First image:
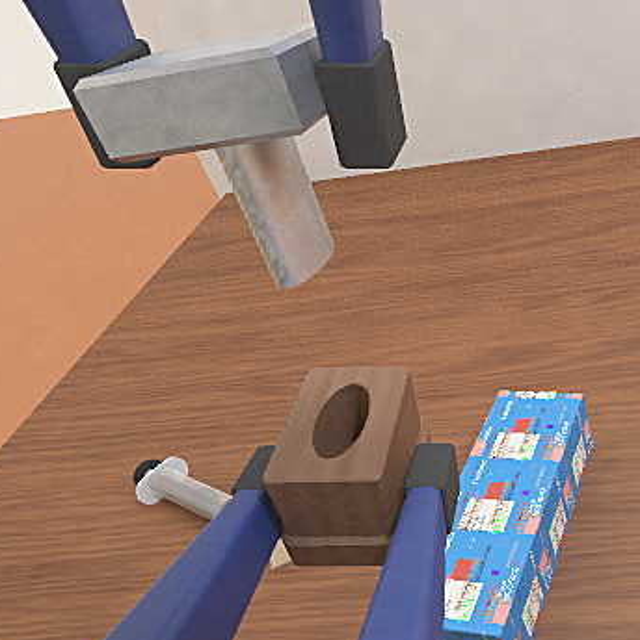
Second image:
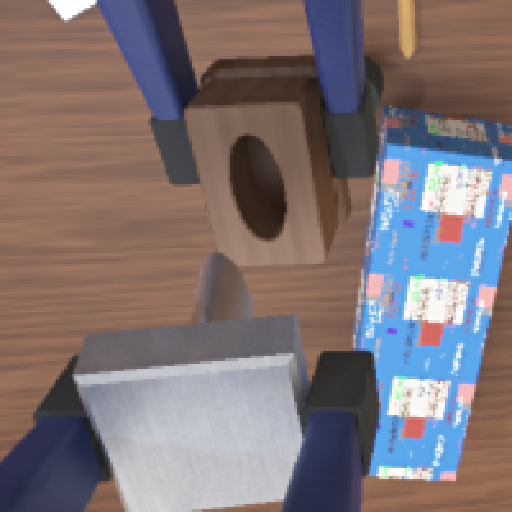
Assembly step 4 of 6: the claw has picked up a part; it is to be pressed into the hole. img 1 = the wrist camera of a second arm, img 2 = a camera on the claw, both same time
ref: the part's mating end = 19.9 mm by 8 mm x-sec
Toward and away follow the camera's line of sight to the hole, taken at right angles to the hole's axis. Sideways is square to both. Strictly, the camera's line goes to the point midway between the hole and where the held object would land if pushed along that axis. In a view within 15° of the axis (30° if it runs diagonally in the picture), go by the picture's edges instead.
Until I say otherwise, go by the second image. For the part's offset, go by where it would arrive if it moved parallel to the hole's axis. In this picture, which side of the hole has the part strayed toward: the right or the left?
It has strayed toward the right.

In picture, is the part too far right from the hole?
Yes

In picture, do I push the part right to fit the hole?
No

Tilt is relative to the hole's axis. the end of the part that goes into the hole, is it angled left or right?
left

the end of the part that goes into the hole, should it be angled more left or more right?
right

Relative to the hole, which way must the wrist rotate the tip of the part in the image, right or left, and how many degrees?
Right, 10 degrees

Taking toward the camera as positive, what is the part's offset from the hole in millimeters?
-5 mm

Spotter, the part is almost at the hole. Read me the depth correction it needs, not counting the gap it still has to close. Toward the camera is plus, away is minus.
+5 mm

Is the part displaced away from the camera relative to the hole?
Yes
